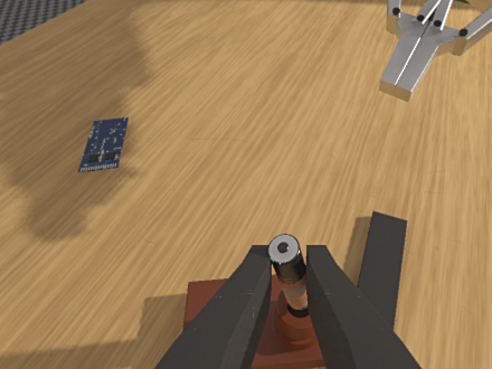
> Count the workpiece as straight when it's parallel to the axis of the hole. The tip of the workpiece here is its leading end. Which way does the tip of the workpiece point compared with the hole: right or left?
Right
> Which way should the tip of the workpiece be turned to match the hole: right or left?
Left
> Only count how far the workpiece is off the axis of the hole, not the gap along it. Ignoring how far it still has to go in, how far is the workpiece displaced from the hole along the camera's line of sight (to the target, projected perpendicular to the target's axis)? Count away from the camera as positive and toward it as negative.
+1.7 mm
